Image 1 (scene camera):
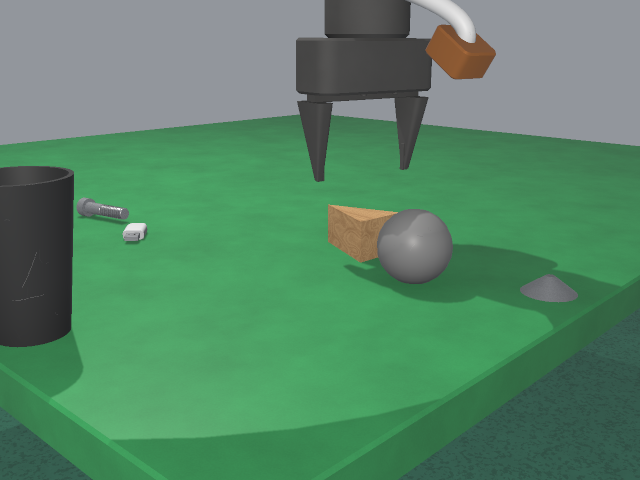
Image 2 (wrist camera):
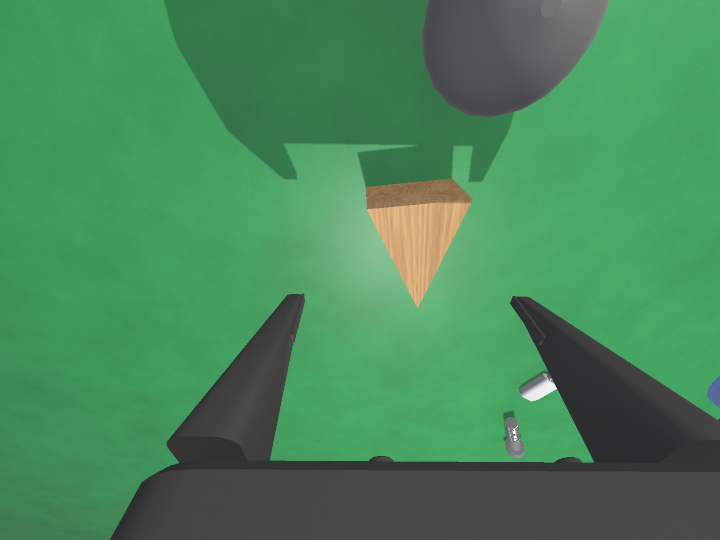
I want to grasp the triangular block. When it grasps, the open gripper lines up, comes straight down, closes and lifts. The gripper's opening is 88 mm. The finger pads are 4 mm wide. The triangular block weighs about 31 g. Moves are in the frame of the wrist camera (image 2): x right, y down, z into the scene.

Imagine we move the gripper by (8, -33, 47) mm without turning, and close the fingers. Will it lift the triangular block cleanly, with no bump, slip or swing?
Yes.
